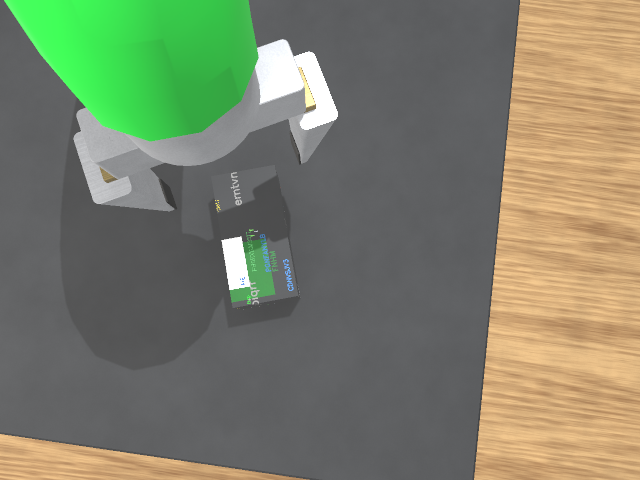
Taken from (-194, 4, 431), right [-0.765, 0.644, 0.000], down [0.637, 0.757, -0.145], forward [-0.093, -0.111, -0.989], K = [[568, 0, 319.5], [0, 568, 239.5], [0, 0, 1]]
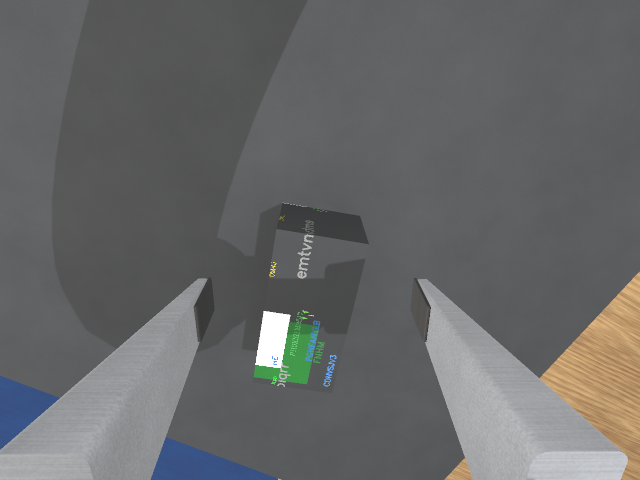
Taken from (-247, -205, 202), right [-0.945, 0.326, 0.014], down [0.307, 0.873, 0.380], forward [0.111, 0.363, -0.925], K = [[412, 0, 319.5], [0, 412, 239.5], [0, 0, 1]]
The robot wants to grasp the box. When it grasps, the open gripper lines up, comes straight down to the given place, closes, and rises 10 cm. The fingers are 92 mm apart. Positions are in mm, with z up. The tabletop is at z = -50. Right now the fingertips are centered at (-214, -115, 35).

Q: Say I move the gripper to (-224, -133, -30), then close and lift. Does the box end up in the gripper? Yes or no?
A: No
